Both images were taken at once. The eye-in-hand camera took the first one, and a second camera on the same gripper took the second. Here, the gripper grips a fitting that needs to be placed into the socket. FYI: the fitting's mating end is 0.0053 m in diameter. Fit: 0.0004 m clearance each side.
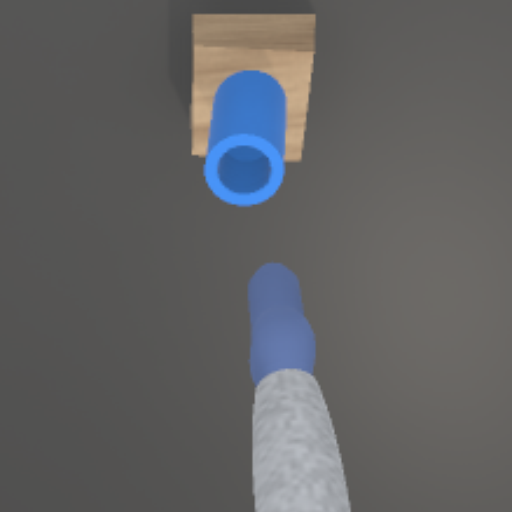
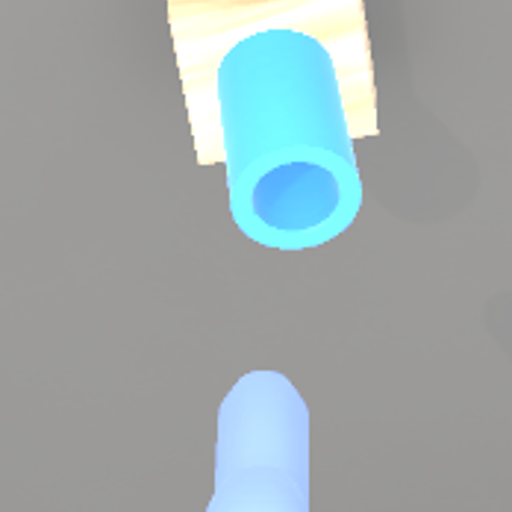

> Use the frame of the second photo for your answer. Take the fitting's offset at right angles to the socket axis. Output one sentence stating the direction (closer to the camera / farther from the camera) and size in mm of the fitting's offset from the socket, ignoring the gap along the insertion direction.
The fitting is 0.6 mm closer to the camera.
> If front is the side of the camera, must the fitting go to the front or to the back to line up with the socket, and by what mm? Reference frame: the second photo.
To the back, 0.6 mm.
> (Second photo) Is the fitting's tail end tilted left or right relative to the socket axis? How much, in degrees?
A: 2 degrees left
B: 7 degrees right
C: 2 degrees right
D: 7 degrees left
D
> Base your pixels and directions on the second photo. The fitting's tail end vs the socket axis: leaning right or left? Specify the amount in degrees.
left, 7 degrees
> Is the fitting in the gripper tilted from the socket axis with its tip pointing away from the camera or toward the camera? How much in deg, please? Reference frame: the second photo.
0 degrees
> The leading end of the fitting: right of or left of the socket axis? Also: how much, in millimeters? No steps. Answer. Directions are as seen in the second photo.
left, 3.8 mm
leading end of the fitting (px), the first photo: x=271, y=276
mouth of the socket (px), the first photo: x=244, y=171
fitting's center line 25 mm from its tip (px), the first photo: x=296, y=465
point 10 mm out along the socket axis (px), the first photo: x=238, y=226
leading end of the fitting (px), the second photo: x=264, y=391
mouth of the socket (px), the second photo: x=296, y=198
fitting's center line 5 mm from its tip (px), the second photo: x=262, y=461
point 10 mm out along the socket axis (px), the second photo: x=314, y=306
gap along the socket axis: 16.7 mm
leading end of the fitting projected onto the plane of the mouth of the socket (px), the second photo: x=239, y=199
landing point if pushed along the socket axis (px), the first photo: x=277, y=178
